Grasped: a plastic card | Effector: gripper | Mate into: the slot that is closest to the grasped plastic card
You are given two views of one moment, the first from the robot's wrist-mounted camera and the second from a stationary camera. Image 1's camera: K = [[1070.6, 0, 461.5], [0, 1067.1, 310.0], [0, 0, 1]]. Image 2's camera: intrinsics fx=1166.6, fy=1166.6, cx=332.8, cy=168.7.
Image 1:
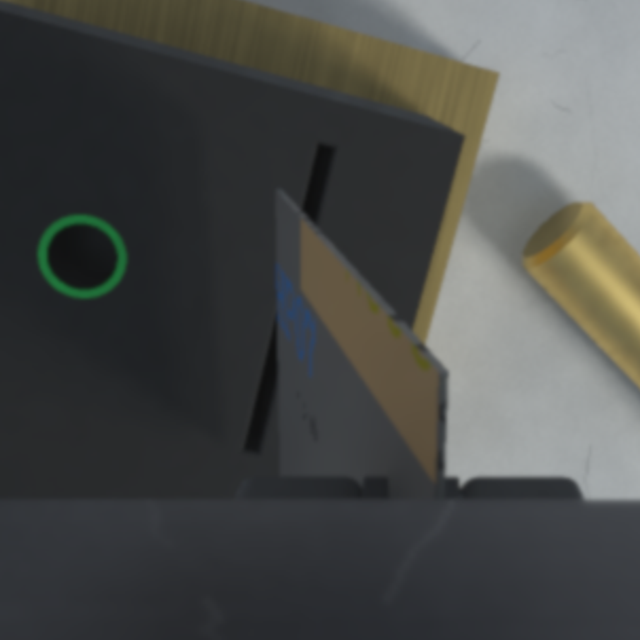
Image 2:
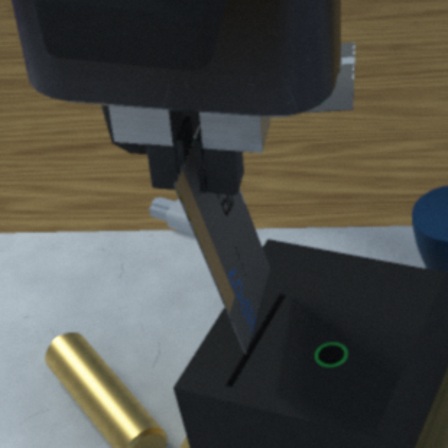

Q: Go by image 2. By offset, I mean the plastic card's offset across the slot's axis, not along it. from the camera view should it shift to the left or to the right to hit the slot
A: to the left
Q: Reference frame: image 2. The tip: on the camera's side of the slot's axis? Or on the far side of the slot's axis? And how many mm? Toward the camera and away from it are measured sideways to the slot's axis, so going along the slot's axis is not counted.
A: far side, 4.8 mm
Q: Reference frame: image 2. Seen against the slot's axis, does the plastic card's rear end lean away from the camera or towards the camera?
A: away
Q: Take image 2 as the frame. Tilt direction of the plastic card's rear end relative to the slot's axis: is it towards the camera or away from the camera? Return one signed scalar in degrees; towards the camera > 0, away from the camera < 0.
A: -5.8
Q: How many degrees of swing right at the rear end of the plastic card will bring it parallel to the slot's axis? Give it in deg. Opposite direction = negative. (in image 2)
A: 8.3
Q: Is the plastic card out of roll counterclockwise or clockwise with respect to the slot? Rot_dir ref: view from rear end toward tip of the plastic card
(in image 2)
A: counterclockwise
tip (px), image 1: (280, 353)
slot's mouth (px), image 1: (287, 303)
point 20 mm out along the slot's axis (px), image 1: (286, 333)
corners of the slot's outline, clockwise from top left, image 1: (317, 143), (334, 147), (258, 453), (242, 450)
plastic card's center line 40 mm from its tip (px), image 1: (330, 451)
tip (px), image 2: (257, 309)
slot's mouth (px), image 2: (257, 338)
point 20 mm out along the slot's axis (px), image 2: (250, 304)
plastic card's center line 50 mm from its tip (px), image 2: (221, 217)
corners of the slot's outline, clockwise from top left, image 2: (280, 293), (286, 294), (232, 386), (226, 385)
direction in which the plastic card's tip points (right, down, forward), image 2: [0.26, 0.80, 0.53]
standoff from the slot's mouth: 12.1 mm
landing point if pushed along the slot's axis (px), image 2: (262, 329)
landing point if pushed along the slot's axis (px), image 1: (281, 334)
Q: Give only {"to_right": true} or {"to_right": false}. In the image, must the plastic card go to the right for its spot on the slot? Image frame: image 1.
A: {"to_right": true}
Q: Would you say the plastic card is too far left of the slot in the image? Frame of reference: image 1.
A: Yes
